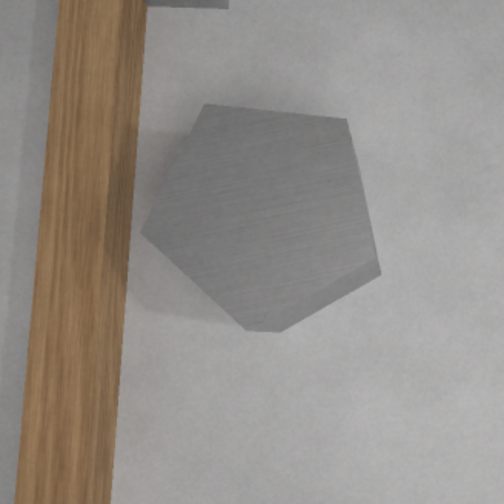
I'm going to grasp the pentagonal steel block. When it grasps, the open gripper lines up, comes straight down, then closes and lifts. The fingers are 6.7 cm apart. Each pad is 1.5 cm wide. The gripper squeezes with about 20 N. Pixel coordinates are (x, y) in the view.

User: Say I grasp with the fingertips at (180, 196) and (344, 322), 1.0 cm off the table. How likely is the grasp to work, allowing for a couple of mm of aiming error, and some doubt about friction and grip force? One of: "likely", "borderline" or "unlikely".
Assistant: borderline
